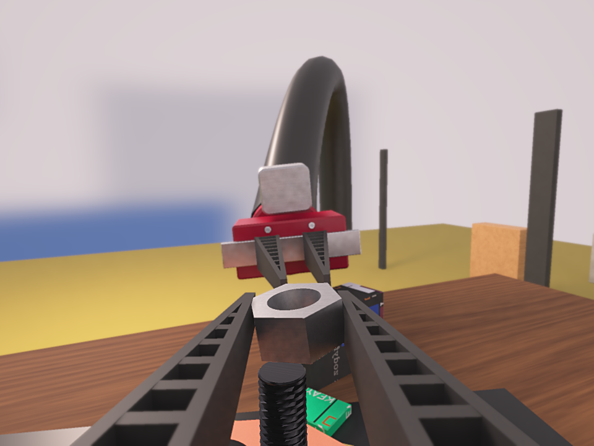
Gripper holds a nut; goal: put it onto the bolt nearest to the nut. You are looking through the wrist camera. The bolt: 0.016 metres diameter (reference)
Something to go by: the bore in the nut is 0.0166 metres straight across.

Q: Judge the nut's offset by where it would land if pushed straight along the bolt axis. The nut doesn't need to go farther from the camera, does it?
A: Yes, it does.

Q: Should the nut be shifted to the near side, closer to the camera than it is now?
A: No

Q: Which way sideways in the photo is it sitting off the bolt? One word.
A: right

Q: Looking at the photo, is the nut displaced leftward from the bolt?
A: No

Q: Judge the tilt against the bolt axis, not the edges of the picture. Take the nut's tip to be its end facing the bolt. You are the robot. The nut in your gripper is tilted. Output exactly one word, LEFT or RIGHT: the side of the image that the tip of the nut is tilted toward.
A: RIGHT

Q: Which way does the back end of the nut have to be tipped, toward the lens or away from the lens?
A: Away from the lens

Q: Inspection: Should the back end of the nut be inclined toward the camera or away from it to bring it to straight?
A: The back end should be inclined 2° away from the camera.
